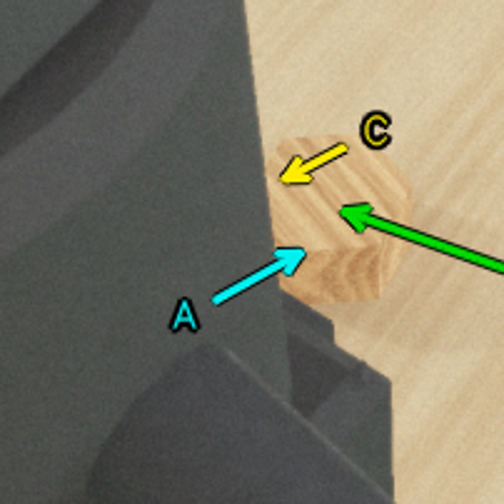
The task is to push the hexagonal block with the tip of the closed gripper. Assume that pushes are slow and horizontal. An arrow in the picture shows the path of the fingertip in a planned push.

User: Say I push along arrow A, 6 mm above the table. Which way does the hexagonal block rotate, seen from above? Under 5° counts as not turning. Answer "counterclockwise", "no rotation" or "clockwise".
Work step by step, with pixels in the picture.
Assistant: The push goes from (216, 299) to (300, 253).
In the picture, it goes mostly right.
The center of mass is at (331, 218). Projected to the push's height, it's at (332, 235).
The push's line passes through the center of mass.
Pushing right, through the center of mass, slides it with almost no turn.
Answer: no rotation
